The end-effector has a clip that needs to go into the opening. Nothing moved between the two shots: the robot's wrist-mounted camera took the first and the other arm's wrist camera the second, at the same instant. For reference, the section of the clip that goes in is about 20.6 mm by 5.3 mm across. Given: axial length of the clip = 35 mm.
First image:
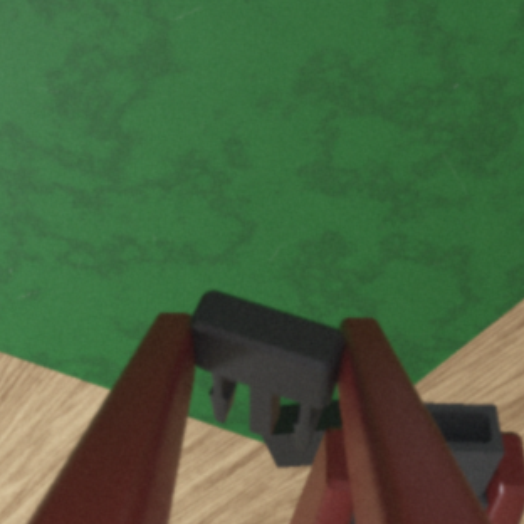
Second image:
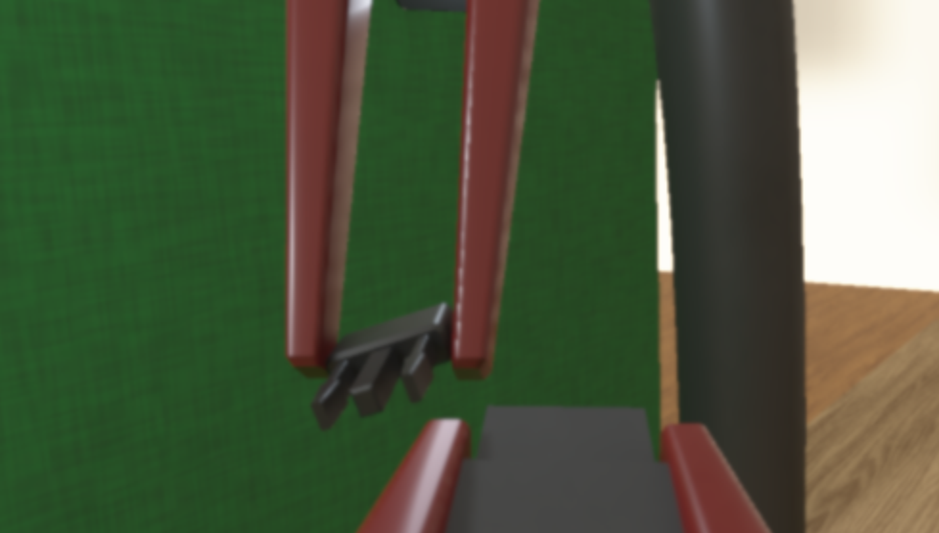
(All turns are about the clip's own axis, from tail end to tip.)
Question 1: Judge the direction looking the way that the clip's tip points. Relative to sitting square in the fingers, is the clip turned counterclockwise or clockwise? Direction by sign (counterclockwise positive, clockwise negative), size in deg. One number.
-19
